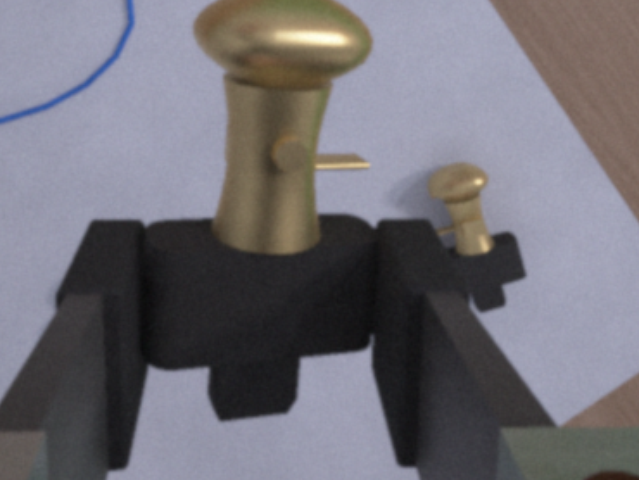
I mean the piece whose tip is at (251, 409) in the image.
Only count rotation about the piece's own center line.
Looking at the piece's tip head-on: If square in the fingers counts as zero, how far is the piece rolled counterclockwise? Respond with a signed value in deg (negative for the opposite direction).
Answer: -16
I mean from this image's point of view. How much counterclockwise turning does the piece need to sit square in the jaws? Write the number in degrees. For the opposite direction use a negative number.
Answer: -16
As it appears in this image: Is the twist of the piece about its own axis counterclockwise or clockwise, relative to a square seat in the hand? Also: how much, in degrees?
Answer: 16 deg counterclockwise
